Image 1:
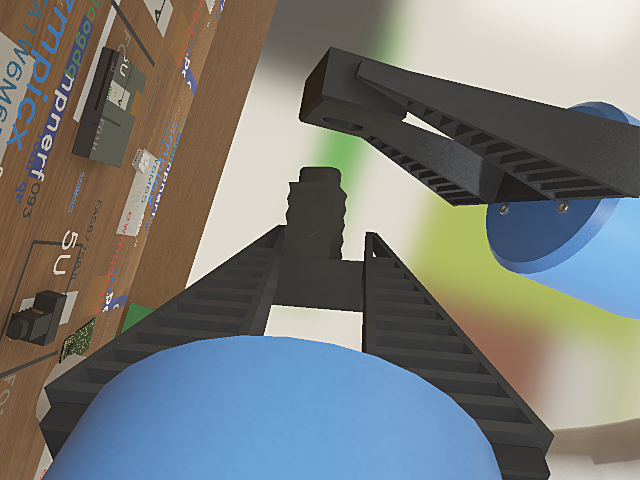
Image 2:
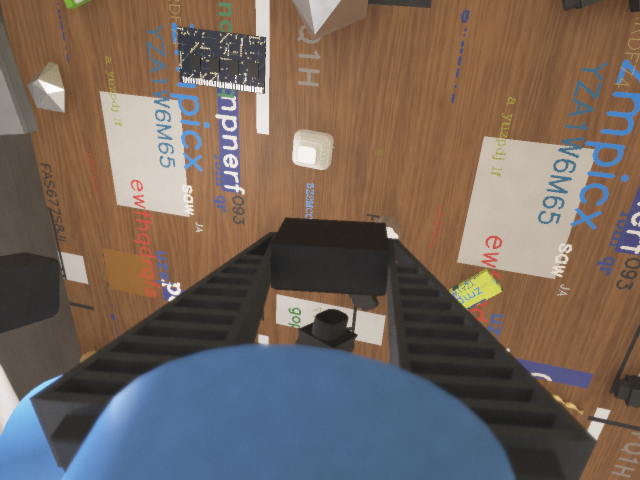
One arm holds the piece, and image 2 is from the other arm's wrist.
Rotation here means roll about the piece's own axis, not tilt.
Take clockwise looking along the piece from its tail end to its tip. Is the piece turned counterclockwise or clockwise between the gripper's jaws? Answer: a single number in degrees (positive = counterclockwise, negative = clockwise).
13.6
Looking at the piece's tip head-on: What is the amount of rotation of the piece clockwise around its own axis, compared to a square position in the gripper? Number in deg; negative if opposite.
13.6
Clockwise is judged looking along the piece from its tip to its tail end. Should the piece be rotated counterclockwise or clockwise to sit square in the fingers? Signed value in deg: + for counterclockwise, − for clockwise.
13.6
